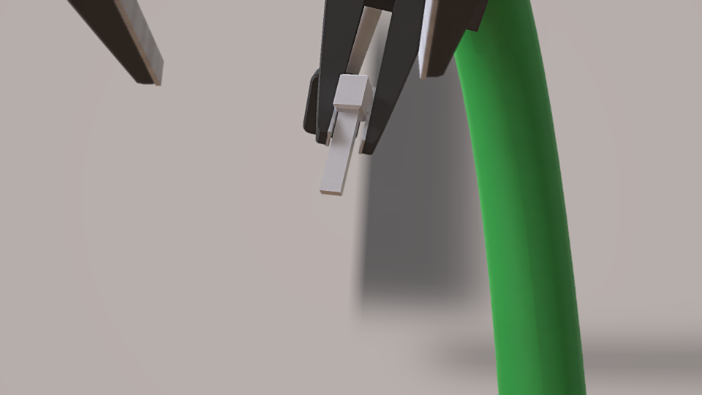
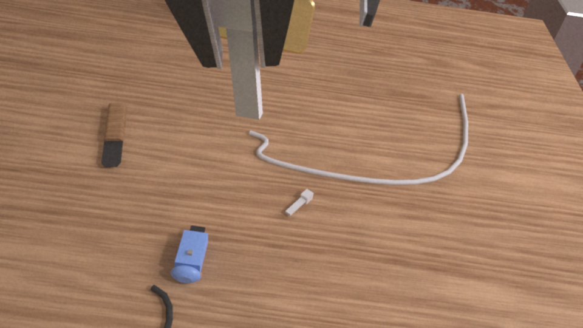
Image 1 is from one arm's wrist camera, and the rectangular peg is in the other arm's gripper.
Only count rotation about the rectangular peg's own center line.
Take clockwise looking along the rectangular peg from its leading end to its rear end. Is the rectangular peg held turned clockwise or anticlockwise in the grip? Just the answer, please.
Anticlockwise

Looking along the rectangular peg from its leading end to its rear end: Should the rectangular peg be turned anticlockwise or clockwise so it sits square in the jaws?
Clockwise

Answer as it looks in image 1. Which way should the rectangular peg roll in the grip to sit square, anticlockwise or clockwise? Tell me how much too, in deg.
Clockwise, 18 deg

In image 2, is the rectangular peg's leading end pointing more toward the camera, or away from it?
Away
